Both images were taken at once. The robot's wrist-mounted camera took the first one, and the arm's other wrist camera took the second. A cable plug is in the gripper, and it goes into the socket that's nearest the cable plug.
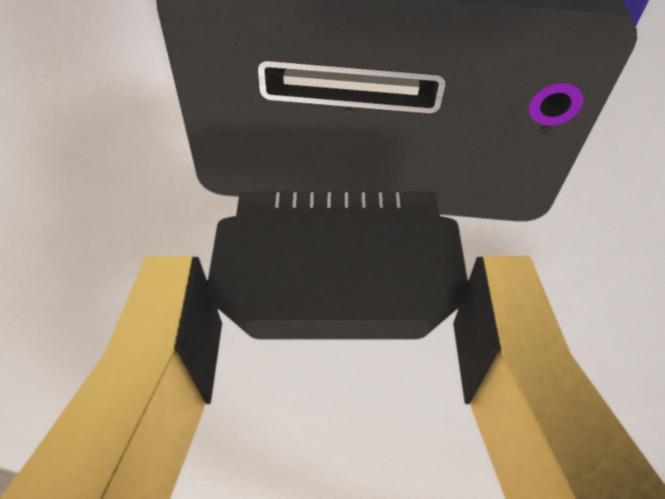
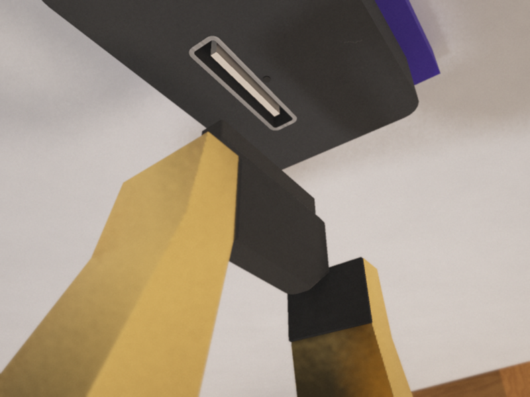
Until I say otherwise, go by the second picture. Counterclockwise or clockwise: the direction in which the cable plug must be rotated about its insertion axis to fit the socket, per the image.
clockwise
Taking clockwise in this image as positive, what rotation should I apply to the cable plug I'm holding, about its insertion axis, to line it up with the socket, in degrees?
+2.0°
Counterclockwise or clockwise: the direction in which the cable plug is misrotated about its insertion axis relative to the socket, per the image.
counterclockwise
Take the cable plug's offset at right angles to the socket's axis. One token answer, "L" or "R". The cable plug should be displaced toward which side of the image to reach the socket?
L
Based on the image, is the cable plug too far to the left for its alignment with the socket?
No
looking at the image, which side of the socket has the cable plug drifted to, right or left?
right
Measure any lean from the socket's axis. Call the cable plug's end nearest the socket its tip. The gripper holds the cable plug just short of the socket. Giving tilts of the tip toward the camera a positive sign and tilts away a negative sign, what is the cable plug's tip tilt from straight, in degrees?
-4.9°
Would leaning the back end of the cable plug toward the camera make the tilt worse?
Yes
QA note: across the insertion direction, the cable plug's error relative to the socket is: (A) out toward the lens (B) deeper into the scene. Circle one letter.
A
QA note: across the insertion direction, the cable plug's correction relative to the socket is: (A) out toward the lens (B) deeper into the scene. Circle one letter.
B
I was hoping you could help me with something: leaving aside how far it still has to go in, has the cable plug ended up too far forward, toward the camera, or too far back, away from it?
forward
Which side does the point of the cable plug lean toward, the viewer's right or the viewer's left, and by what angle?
The viewer's right, 1.8°
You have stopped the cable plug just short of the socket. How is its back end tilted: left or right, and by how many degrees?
Left, 1.8°
